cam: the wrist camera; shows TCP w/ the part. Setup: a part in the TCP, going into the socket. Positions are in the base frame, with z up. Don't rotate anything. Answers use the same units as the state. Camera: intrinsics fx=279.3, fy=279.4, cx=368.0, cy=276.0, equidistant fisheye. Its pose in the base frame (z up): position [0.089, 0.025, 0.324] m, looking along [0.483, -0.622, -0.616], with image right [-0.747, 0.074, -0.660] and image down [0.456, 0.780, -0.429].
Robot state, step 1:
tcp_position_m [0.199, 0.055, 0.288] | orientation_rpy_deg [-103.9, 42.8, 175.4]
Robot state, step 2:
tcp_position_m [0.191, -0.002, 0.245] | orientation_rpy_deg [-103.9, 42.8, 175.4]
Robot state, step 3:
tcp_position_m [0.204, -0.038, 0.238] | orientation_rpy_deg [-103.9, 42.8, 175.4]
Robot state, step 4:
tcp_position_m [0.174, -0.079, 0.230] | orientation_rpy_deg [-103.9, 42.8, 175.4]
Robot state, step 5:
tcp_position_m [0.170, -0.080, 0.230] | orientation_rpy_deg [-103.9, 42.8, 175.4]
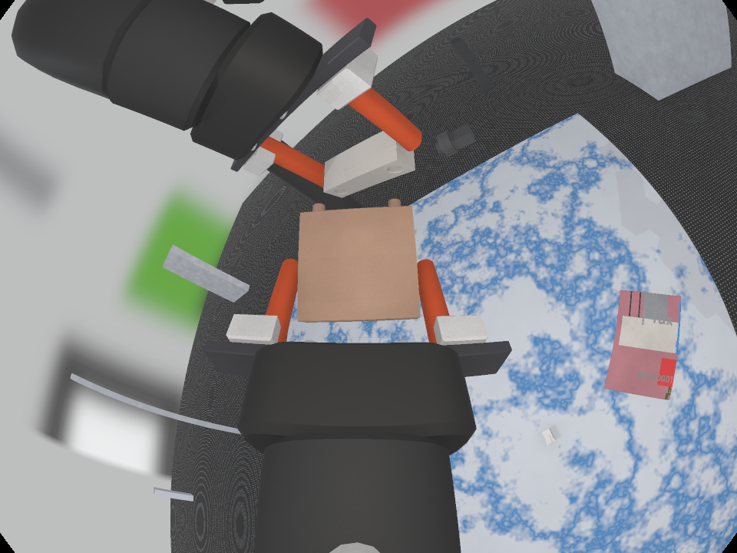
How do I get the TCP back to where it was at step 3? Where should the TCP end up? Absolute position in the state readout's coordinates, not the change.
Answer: [0.204, -0.038, 0.238]
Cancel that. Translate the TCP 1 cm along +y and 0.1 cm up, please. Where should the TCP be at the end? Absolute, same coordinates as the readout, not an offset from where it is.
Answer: [0.170, -0.070, 0.231]
